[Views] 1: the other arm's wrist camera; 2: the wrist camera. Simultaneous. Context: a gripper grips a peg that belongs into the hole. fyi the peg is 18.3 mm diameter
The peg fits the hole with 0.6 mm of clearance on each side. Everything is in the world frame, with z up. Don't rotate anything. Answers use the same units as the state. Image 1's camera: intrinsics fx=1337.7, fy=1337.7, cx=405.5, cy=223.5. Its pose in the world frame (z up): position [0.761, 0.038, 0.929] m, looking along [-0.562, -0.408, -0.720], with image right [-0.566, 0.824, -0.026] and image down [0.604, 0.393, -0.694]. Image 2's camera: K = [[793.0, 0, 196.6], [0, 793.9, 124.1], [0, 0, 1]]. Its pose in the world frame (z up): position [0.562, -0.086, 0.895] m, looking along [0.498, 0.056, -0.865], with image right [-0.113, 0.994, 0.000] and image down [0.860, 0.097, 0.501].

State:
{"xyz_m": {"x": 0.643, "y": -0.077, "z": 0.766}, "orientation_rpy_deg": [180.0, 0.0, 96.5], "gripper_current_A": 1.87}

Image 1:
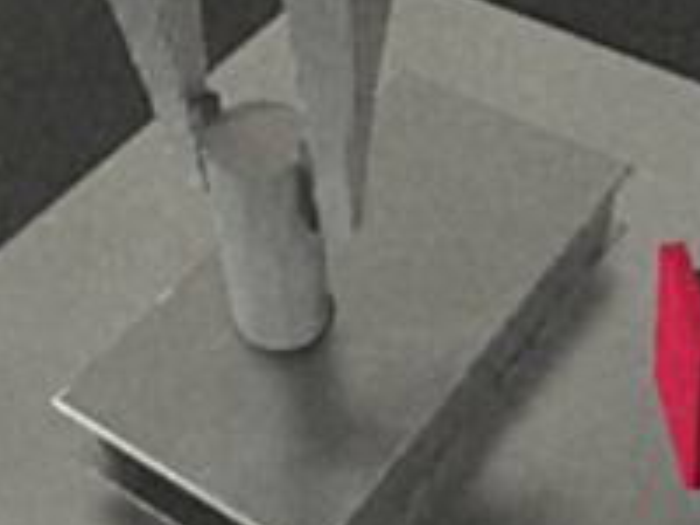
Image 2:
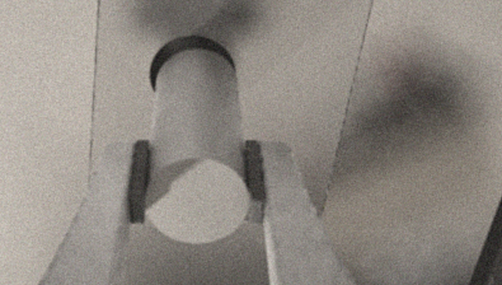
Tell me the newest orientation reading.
[180.0, 0.0, 96.5]
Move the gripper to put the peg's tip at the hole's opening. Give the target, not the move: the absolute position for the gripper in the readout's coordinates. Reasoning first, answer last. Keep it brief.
Now at {"x": 0.643, "y": -0.077, "z": 0.766}
Move by {"x": -0.001, "y": -0.001, "z": -0.002}
x: 0.643 - 0.001 = 0.642
y: -0.077 - 0.001 = -0.078
z: 0.766 - 0.002 = 0.764
Answer: {"x": 0.642, "y": -0.078, "z": 0.764}
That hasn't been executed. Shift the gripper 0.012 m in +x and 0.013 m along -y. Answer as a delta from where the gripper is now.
{"x": 0.012, "y": -0.013, "z": 0.000}
